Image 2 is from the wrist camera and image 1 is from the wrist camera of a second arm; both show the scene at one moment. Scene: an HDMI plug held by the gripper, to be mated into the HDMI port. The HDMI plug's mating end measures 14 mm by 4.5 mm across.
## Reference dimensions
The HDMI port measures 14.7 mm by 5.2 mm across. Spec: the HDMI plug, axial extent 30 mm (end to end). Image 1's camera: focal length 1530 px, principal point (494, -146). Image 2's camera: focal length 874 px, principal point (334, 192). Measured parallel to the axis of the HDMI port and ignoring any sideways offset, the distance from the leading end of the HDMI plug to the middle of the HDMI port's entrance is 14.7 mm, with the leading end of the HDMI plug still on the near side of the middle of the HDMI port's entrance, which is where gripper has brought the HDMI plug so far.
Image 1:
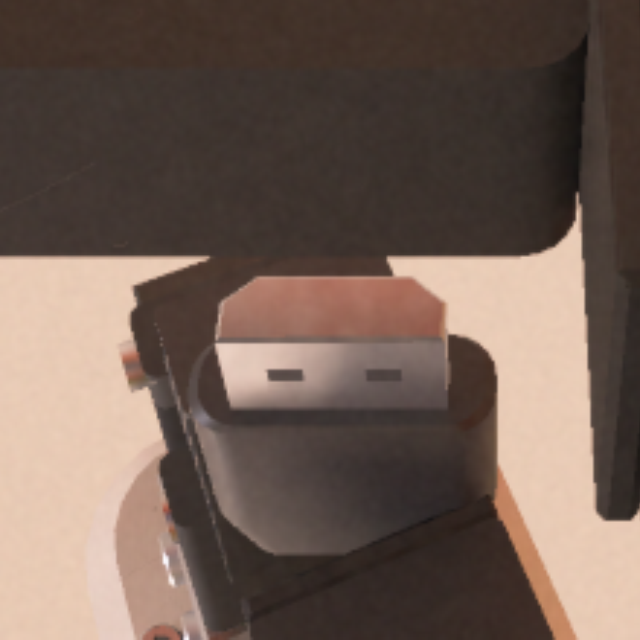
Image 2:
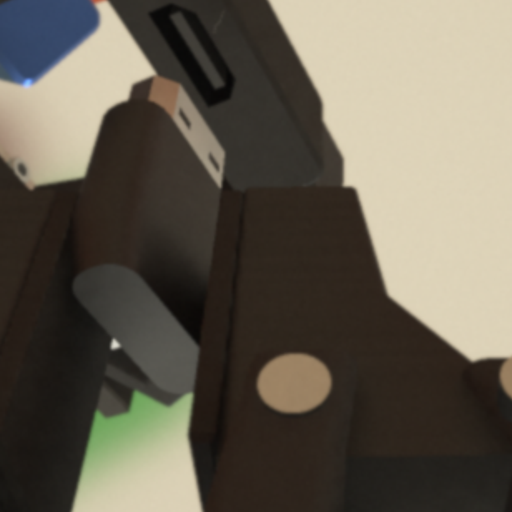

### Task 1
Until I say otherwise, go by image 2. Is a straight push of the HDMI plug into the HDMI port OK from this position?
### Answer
Yes. It's lined up and straight, so slide it straight in.
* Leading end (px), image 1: (332, 307)
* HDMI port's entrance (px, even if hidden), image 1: (315, 164)
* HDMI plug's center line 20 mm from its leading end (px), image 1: (353, 454)
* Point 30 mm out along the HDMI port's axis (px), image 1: (350, 426)
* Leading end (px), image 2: (184, 125)
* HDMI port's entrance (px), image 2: (197, 54)
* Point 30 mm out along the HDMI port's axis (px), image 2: (166, 216)
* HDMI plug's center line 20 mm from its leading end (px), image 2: (163, 250)
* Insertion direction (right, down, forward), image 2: [-0.02, -0.64, 0.77]
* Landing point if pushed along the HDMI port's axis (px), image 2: (198, 55)
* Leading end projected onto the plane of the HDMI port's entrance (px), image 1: (313, 164)
